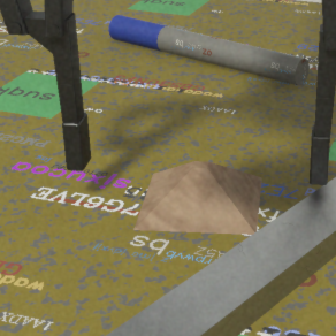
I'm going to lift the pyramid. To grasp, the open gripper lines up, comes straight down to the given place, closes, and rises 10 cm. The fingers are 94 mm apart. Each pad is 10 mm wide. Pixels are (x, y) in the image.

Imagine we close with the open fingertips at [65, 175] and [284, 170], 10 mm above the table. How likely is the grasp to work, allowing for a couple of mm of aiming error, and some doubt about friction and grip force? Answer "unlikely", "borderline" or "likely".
unlikely
